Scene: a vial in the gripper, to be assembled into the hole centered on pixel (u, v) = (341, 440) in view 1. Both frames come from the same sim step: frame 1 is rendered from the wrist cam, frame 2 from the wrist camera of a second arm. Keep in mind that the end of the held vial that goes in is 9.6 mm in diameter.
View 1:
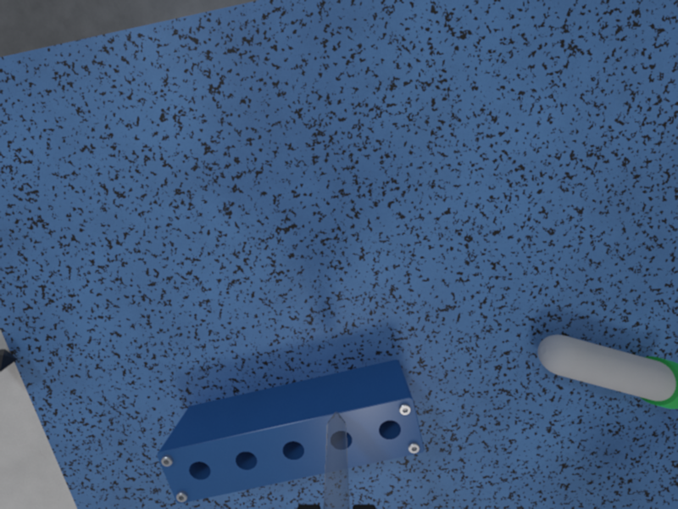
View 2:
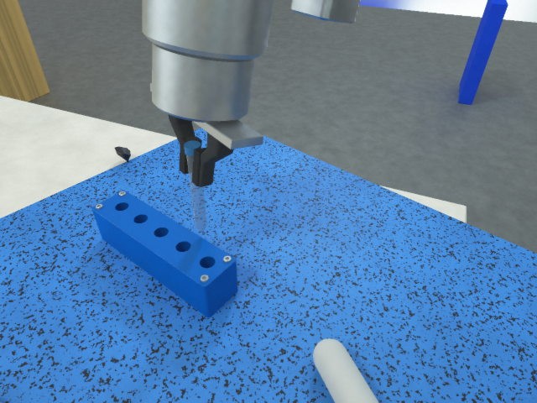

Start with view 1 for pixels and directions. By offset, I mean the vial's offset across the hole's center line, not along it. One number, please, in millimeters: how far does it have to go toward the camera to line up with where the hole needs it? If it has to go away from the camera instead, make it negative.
-18.9 mm
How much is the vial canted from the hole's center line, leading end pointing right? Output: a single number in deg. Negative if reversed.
0
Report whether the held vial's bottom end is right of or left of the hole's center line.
left
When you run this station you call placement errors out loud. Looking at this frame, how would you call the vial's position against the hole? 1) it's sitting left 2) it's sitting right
1
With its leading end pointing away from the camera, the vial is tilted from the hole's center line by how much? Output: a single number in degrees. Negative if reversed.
1
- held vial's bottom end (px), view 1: (336, 414)
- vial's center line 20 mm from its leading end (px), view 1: (336, 444)
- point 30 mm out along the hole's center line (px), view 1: (342, 493)
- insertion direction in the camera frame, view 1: [0.00, -0.19, 0.98]
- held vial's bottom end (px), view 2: (201, 232)
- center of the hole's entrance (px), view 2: (183, 246)
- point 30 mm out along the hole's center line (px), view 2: (178, 217)
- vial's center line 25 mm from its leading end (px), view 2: (199, 208)
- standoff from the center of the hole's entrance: 3.2 mm
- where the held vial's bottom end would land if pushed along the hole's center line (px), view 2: (202, 234)
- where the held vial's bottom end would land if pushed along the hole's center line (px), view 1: (336, 409)
